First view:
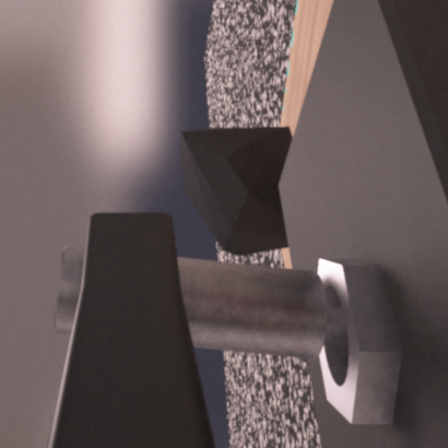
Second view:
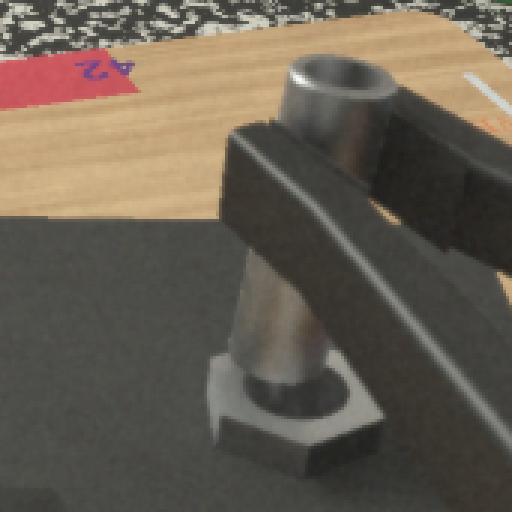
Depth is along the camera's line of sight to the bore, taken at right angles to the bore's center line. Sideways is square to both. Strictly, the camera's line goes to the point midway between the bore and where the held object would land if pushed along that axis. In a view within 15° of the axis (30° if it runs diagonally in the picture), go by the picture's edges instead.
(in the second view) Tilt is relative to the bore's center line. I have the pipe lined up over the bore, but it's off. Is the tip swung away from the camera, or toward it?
Toward the camera.

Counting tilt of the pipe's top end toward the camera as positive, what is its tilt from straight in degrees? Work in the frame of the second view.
-5.0°

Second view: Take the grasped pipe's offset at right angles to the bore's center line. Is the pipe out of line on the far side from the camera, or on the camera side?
On the far side from the camera, 4 mm.

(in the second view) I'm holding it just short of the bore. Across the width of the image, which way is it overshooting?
To the left.

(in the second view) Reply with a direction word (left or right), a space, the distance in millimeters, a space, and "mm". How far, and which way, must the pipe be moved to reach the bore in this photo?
right 4 mm

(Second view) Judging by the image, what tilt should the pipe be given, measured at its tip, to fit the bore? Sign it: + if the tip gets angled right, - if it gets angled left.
3.9°
